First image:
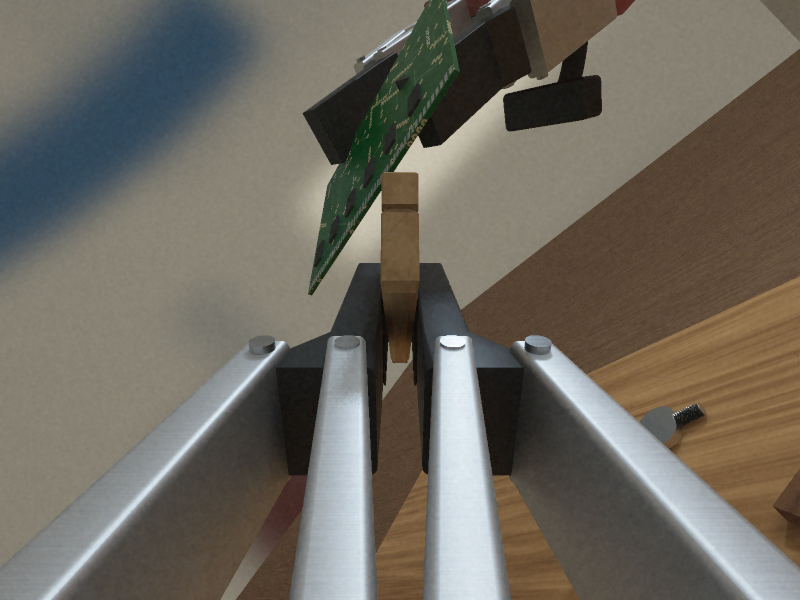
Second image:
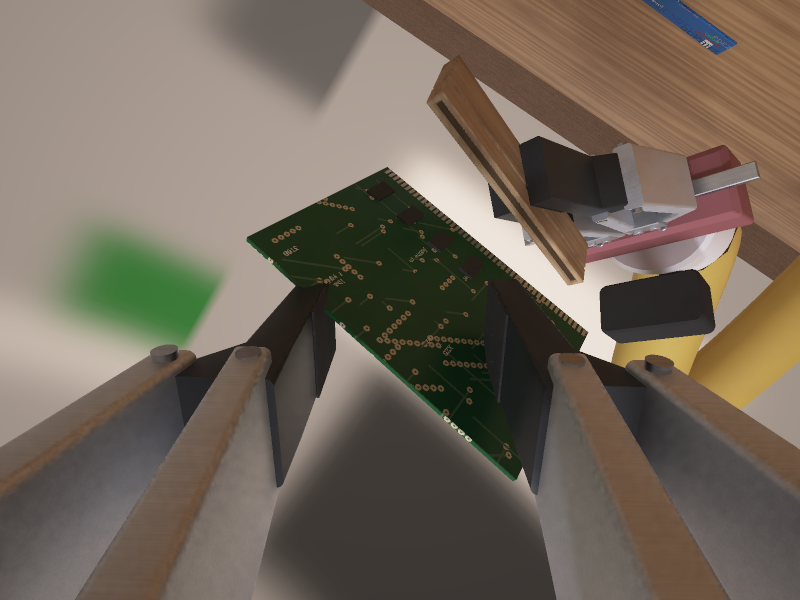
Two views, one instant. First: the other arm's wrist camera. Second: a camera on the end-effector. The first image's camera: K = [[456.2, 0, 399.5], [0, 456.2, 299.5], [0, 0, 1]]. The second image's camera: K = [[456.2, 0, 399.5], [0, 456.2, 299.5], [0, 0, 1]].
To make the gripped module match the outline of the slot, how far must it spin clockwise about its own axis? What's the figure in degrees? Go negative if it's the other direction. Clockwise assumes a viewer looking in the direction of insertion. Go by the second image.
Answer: 30
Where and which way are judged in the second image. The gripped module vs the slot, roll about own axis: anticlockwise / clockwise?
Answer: Anticlockwise
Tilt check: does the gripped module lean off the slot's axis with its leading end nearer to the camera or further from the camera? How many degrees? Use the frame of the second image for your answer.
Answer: 19° further
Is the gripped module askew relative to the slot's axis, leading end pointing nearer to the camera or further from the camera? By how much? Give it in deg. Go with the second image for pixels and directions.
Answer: 19° further
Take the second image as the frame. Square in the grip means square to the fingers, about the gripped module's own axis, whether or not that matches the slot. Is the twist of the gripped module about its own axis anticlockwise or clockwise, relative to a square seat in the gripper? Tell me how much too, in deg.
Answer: 27° clockwise
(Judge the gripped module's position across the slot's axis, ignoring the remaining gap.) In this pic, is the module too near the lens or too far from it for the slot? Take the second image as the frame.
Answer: Too far
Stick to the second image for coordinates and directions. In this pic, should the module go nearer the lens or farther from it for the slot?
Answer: Nearer
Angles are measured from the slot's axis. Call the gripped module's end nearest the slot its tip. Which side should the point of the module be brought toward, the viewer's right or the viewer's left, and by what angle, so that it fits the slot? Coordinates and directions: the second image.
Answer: The viewer's left, 16°
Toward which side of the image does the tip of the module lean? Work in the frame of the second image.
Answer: Right
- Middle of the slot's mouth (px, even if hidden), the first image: (399, 261)
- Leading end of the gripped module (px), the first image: (367, 207)
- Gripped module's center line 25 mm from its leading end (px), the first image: (370, 162)
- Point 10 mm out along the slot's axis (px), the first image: (399, 230)
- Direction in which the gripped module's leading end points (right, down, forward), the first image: [0.00, 0.76, -0.65]
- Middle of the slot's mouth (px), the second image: (515, 205)
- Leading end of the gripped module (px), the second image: (483, 247)
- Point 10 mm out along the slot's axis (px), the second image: (510, 224)
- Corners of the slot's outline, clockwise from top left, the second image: (438, 109), (444, 106), (574, 278), (568, 279)
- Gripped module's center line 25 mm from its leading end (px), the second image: (451, 278)
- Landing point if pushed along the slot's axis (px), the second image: (492, 213)
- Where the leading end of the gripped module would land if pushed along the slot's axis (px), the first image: (366, 261)
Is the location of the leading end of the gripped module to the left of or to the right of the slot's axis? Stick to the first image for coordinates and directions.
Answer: Left
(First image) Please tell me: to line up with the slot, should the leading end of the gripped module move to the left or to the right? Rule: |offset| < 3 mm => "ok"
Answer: Right
